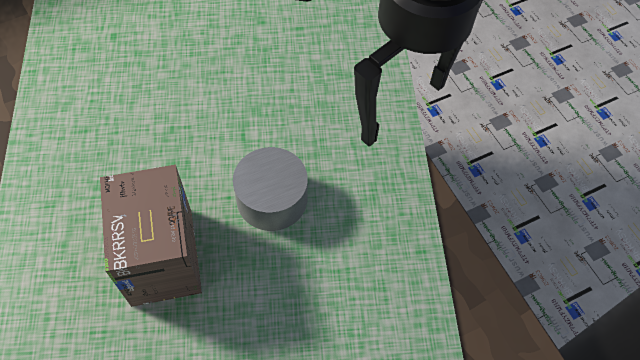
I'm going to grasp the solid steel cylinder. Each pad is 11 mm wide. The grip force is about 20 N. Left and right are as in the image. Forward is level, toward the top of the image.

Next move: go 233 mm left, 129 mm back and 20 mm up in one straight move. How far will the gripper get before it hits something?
All the way
